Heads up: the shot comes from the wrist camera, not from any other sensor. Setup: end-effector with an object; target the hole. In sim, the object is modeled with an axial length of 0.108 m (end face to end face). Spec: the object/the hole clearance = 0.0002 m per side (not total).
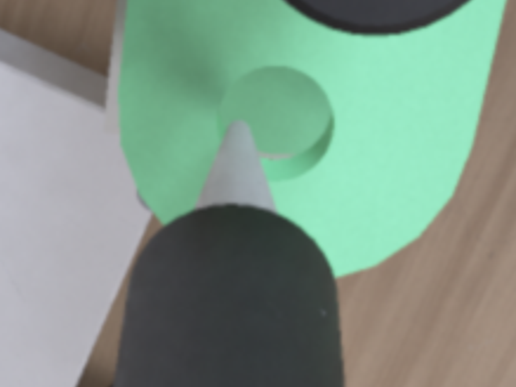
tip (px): [238, 131]
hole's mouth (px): [275, 124]
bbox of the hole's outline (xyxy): [216, 65, 334, 181]
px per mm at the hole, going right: 9.5
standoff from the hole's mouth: 3.3 mm
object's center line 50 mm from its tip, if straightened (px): [230, 345]
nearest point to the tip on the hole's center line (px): [275, 135]
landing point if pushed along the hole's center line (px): [238, 120]

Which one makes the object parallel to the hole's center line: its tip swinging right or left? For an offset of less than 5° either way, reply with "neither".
neither

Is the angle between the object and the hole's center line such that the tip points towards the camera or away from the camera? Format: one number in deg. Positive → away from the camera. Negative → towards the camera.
-1

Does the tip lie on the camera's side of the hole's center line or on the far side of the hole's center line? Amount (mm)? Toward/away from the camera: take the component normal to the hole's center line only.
camera's side, 0.4 mm
